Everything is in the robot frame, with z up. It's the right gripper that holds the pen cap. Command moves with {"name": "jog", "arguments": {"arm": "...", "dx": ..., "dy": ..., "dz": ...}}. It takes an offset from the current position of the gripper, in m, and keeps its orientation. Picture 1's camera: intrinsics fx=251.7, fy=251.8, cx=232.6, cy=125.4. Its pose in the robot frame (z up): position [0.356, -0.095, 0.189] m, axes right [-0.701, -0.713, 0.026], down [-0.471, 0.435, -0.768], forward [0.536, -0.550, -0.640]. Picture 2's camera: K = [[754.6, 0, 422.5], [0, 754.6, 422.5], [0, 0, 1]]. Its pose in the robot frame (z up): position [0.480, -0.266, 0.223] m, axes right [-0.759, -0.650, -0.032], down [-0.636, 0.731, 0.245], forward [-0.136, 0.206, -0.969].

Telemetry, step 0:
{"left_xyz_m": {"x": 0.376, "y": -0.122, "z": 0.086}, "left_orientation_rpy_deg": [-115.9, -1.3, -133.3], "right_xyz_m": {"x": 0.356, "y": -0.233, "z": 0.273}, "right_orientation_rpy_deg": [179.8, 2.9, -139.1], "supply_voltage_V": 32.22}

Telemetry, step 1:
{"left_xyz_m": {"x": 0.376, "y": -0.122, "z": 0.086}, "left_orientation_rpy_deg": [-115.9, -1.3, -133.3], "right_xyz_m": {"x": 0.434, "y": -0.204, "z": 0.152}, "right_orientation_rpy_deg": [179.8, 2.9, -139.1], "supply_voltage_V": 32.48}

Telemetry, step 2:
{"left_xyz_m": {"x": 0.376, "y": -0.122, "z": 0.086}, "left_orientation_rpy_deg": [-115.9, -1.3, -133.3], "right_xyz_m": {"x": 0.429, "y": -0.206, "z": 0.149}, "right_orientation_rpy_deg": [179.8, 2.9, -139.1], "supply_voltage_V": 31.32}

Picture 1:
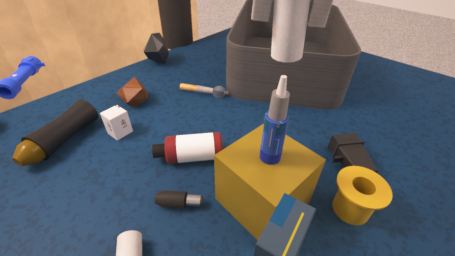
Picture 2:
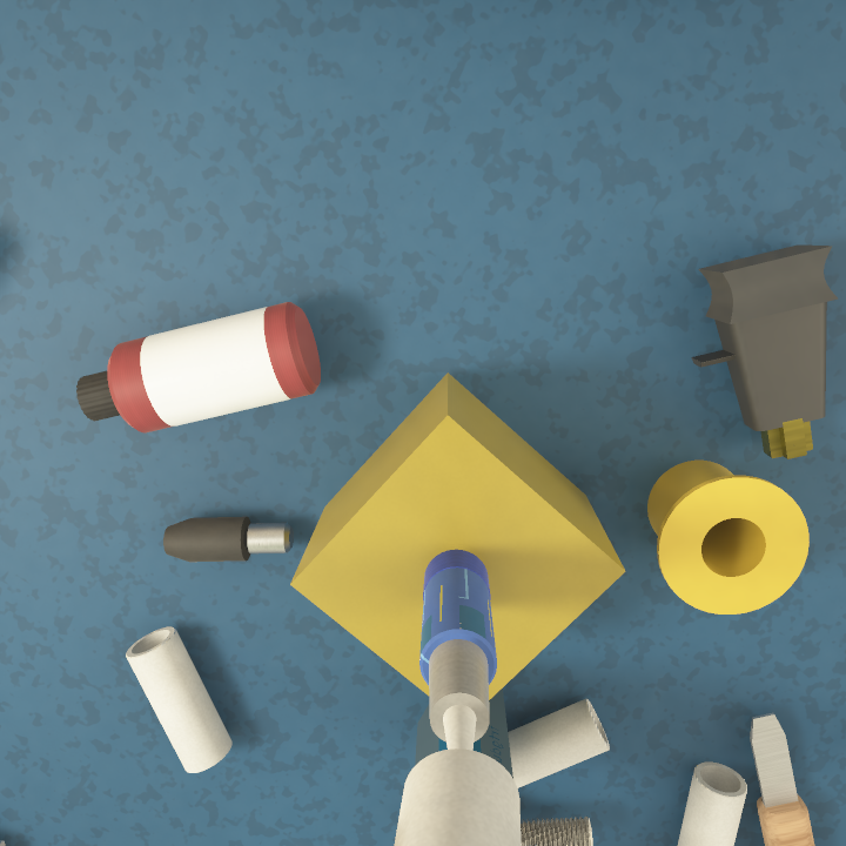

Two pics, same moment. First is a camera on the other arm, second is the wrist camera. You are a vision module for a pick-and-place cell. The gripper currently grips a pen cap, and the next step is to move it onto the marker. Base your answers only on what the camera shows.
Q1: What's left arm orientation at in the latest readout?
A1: [-115.9, -1.3, -133.3]
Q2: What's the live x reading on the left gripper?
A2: 0.376
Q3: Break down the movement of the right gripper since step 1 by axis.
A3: {"x": -0.005, "y": -0.002, "z": -0.003}
